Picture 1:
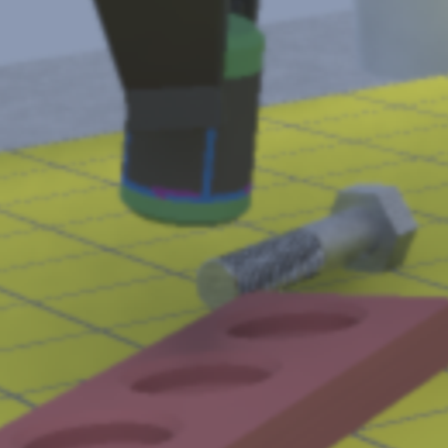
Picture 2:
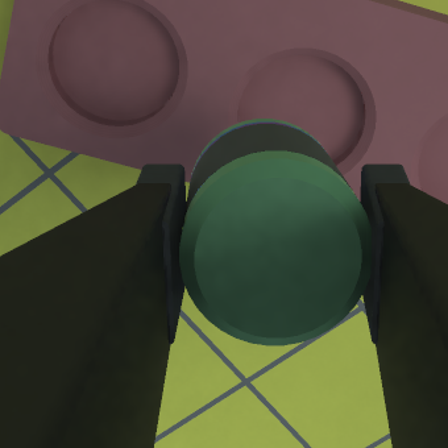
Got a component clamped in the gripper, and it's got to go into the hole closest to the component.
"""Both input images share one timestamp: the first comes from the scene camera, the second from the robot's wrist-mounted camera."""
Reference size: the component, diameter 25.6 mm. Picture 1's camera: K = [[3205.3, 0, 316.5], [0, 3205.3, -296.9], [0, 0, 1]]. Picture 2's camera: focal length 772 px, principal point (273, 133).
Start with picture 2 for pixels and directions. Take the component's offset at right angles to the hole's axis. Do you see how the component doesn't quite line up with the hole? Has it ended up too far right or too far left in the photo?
It's ended up too far left.

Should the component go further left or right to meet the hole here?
right

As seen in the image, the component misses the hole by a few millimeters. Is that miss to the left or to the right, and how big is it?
To the left, 7.9 mm

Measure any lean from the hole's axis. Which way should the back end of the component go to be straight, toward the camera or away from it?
Away from the camera, by 10°.

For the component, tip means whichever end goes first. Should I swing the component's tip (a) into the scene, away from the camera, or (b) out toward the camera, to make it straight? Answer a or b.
b

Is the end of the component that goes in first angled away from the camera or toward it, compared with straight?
away

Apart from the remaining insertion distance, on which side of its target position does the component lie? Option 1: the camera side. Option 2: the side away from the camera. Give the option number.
2

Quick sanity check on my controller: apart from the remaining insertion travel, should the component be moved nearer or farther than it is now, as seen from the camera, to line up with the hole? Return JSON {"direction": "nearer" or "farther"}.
{"direction": "nearer"}

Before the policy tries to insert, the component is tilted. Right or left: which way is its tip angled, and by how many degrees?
Left, 4 degrees

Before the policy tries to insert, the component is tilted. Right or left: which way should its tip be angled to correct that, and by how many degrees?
Right, 4 degrees
